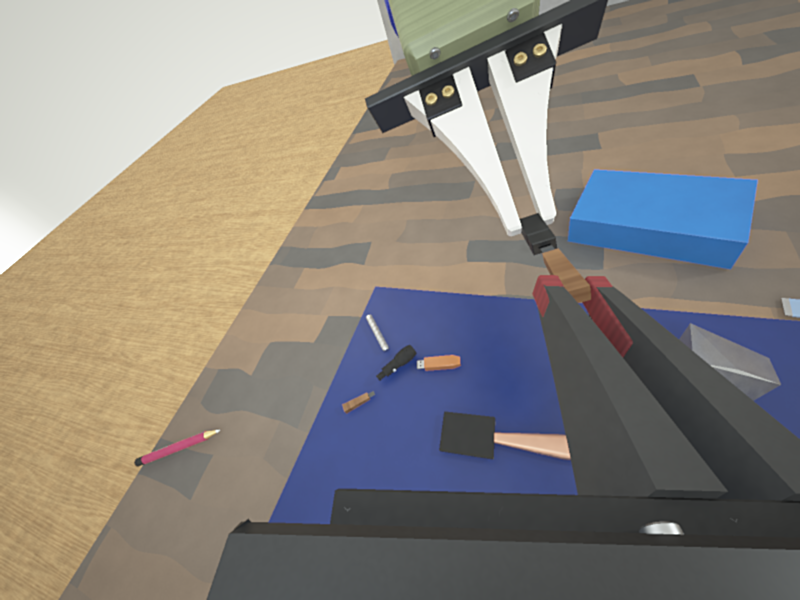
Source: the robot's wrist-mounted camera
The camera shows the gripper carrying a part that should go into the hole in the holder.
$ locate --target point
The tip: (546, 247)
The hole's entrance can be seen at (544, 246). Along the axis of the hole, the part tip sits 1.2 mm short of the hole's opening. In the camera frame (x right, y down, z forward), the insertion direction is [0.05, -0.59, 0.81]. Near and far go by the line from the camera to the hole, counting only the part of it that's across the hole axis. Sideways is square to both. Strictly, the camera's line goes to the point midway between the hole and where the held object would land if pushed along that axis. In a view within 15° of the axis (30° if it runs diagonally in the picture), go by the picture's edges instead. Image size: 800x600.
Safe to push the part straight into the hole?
Yes. It's lined up and straight, so slide it straight in.
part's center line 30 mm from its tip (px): (577, 295)
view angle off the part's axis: 34.2°
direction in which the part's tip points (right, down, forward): [0.05, -0.59, 0.81]
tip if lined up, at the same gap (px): (545, 248)
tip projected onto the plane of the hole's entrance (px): (545, 246)
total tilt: 0.3°
